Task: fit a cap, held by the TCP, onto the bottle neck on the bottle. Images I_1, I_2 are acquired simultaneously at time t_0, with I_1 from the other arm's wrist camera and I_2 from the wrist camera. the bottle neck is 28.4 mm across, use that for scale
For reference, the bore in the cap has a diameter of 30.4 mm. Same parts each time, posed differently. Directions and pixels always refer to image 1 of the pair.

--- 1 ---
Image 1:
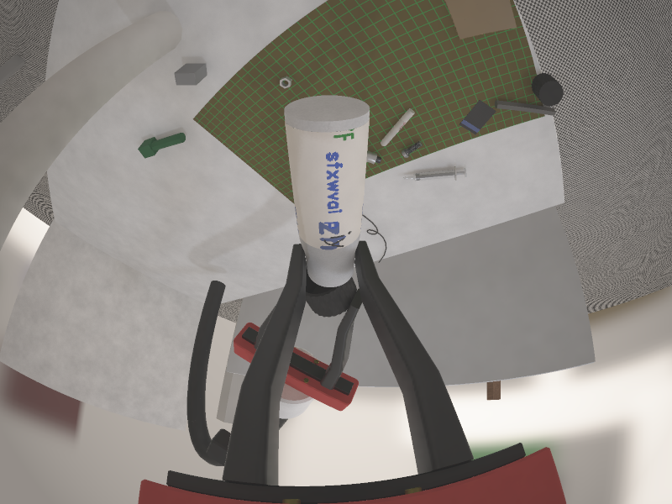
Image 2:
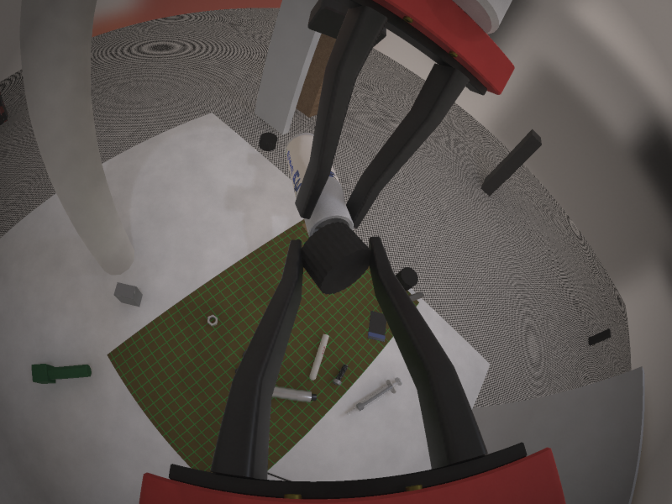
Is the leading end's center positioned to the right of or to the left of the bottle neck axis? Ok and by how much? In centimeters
left, 0.58 cm
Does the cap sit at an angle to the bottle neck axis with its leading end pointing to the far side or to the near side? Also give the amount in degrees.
far side, 8°
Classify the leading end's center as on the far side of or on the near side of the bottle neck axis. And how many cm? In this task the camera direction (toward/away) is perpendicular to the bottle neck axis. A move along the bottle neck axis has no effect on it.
far side, 0.26 cm
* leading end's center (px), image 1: (321, 275)
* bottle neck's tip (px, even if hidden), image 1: (330, 268)

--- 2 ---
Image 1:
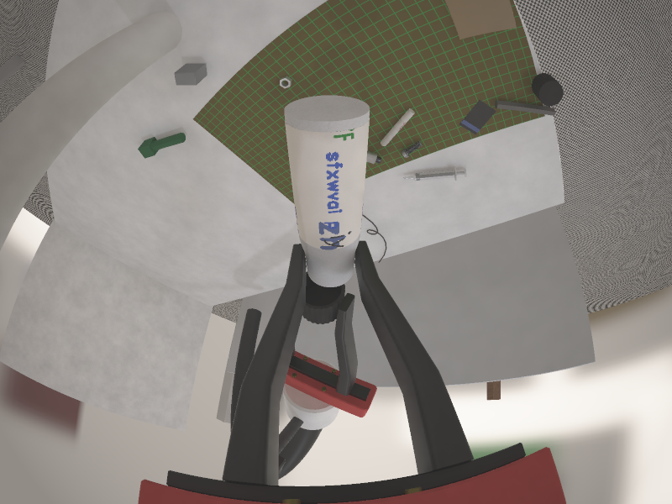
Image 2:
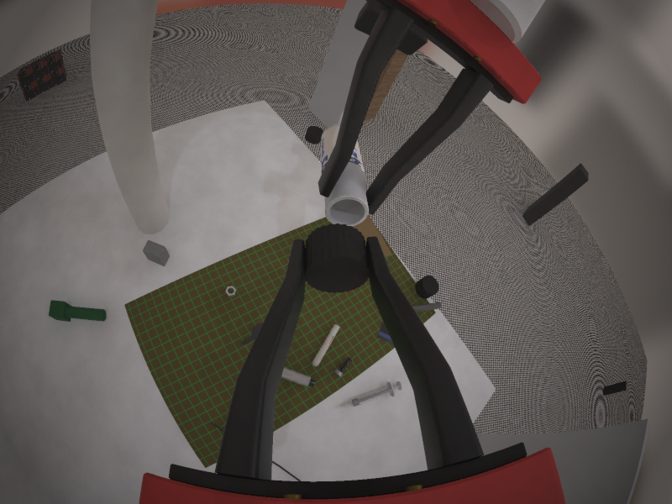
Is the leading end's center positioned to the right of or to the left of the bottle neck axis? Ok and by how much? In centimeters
left, 0.76 cm
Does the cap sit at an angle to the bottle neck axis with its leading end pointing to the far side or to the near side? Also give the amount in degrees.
0°
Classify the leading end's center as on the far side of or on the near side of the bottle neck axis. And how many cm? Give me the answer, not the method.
far side, 0.44 cm
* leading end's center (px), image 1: (319, 287)
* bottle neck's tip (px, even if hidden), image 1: (330, 268)

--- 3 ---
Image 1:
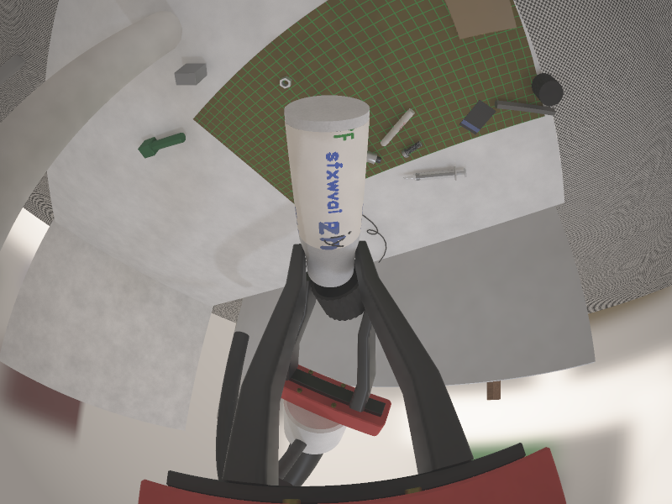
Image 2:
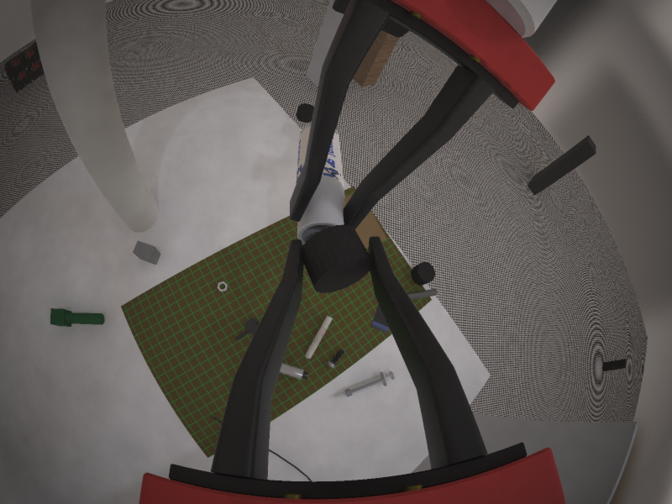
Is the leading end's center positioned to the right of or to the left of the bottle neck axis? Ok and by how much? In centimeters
right, 0.36 cm
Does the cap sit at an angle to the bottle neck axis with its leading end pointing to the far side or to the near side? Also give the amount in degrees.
far side, 8°
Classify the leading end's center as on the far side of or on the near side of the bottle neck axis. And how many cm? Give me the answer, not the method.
near side, 0.25 cm
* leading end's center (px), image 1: (336, 278)
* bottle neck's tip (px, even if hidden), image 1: (330, 268)
